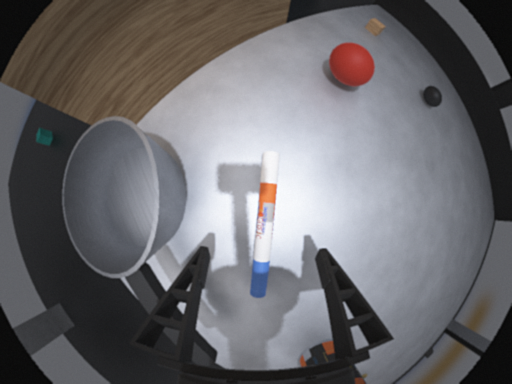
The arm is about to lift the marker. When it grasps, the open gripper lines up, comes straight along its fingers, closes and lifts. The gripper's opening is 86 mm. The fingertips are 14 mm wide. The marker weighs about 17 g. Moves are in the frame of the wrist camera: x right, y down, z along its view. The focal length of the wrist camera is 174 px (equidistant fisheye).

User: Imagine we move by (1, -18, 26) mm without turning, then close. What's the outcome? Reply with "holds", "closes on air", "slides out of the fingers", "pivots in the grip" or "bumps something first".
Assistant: holds
